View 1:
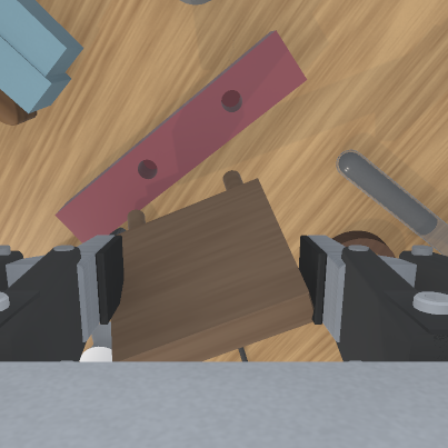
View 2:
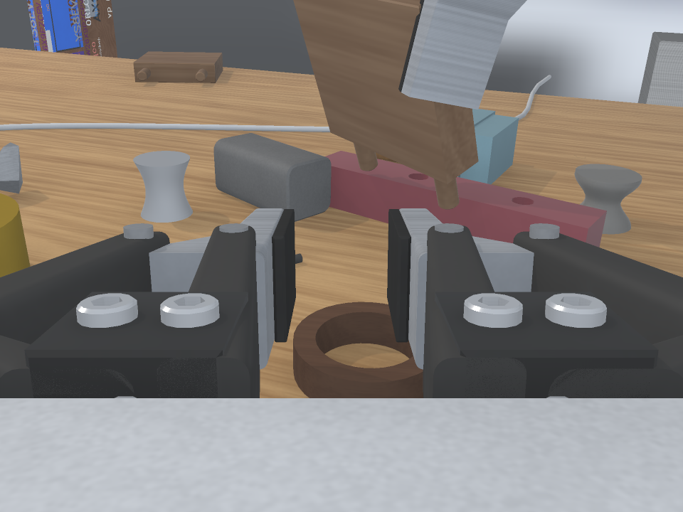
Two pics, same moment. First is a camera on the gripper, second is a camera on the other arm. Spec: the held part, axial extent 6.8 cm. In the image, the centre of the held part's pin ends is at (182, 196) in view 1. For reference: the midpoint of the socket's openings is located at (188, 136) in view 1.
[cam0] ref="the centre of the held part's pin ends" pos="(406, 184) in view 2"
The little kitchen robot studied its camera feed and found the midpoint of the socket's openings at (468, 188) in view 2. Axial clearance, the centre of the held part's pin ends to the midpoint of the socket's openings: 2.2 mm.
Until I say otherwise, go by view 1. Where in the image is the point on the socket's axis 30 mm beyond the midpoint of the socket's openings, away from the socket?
(183, 154)
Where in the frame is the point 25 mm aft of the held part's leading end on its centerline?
(192, 240)
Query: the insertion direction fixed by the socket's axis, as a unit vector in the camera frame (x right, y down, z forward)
[0.00, -0.45, 0.90]
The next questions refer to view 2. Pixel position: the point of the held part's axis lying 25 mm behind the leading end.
(393, 119)
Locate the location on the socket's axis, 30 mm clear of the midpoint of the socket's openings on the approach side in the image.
(478, 100)
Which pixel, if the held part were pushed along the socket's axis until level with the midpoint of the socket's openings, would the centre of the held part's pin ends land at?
(406, 190)
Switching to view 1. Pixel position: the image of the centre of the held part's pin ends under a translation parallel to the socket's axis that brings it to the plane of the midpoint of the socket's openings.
(183, 194)
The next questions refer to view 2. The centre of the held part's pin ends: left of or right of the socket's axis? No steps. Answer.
Left
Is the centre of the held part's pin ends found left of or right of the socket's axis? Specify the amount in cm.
2.1 cm left
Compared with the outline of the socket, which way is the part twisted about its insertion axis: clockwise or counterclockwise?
It's twisted clockwise.
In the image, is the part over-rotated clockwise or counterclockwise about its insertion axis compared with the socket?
clockwise
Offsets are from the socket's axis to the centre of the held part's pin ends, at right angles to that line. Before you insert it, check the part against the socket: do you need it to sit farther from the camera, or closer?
Farther
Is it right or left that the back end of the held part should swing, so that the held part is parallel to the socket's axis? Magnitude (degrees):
12° right
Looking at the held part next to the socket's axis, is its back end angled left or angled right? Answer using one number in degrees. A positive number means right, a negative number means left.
-12
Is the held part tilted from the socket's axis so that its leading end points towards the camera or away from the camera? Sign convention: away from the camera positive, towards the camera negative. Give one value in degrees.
18
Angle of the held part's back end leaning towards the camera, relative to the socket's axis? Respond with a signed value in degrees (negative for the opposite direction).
18
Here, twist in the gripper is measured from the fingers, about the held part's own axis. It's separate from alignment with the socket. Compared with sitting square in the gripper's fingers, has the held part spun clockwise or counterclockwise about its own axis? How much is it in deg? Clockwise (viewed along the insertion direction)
19° counterclockwise
